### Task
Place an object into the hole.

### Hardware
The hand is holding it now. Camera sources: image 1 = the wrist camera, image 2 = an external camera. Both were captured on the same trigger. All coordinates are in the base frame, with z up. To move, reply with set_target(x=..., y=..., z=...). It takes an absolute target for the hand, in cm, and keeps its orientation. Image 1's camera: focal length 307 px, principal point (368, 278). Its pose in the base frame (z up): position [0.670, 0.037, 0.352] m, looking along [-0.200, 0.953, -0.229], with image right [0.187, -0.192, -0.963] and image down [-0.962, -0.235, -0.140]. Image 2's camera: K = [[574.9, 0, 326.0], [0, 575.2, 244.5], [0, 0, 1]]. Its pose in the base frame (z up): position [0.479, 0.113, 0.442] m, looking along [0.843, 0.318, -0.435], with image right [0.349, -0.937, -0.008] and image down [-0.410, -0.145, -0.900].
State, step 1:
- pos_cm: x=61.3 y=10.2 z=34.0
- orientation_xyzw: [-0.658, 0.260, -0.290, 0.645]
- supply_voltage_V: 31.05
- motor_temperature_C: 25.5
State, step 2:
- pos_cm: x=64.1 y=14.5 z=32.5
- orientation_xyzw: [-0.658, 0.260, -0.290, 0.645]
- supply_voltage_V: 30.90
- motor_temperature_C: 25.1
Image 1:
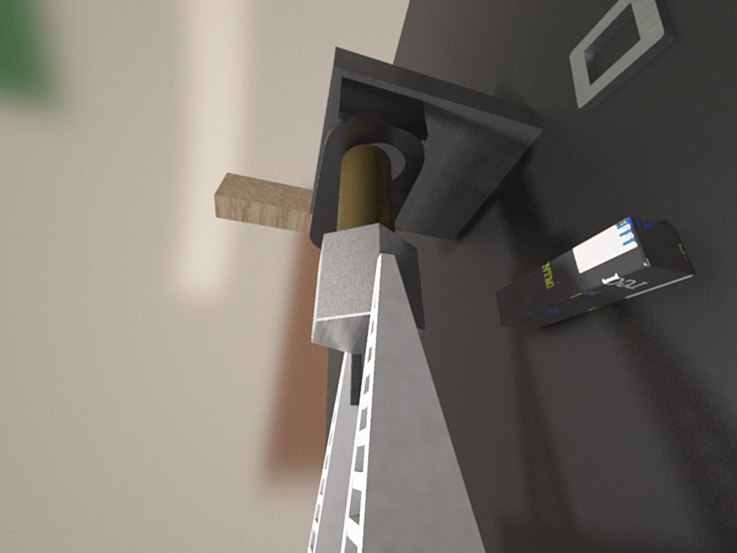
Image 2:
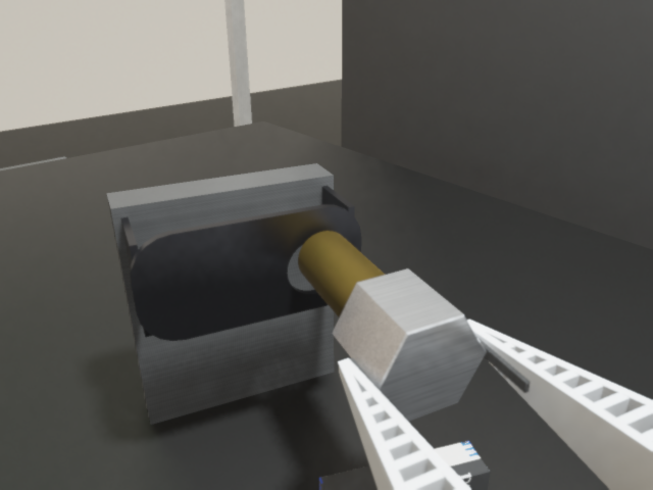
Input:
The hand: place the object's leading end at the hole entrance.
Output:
set_target(x=64.1, y=14.8, z=31.8)

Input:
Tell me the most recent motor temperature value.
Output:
25.1 C
